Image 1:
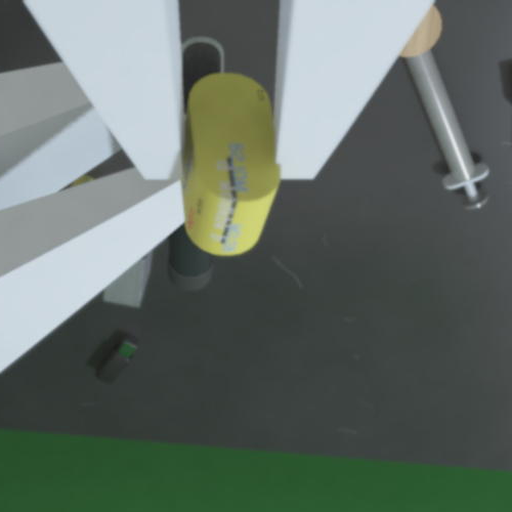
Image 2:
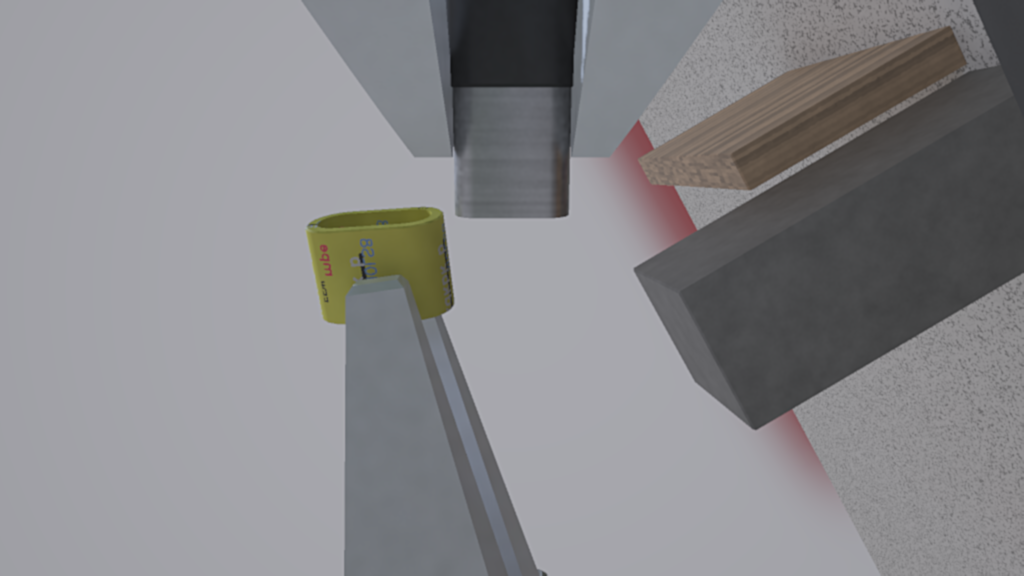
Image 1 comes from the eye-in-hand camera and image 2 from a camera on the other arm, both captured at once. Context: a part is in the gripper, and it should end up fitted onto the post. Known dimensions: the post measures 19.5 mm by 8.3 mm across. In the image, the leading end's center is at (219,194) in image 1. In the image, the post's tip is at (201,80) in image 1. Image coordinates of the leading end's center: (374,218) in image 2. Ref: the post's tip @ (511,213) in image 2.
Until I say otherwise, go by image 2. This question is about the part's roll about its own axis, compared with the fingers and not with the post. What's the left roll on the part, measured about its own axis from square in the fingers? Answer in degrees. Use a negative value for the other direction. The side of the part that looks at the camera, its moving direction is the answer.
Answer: 6
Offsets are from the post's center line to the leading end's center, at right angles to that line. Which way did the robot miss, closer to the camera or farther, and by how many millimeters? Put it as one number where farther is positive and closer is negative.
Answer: +5 mm
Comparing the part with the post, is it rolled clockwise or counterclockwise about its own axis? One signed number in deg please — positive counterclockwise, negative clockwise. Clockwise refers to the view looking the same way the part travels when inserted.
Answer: 6
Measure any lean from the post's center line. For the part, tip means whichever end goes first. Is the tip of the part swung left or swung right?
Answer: It's swung left.
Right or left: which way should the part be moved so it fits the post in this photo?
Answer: right
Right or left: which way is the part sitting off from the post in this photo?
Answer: left
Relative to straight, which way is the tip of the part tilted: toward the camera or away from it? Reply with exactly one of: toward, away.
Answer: toward
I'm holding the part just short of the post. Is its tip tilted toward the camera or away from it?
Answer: Toward the camera.
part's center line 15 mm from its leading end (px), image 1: (232,142)
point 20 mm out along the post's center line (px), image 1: (206,7)
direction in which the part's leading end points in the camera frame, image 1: [-0.14, 0.43, 0.89]
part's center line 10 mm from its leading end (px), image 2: (382,272)
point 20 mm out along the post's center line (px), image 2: (511,325)
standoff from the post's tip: 1 mm
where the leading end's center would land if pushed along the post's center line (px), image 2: (373,210)
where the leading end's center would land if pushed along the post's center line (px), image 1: (218,197)
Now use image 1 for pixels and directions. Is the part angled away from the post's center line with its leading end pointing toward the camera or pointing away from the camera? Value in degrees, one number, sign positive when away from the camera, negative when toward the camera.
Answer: -6
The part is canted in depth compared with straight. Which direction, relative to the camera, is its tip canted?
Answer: Toward the camera
